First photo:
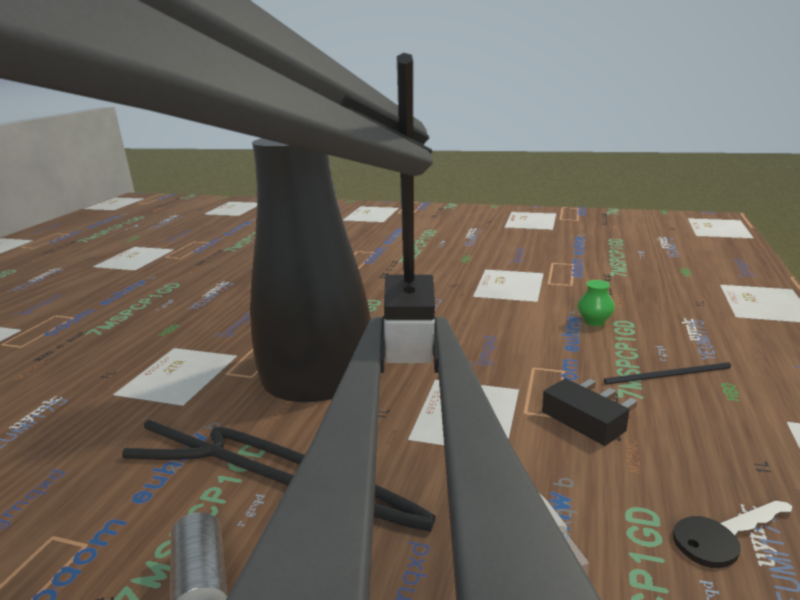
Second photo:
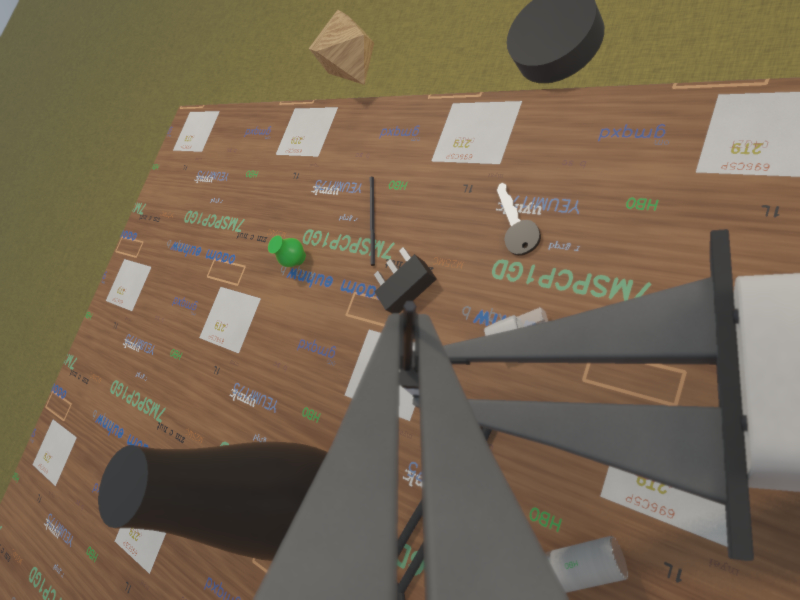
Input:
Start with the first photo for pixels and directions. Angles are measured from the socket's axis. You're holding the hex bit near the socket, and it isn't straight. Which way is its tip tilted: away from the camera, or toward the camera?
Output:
away
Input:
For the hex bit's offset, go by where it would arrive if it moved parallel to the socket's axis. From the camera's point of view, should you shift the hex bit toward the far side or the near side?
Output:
The near side
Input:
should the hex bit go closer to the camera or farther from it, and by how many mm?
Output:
closer to the camera, 4.5 mm
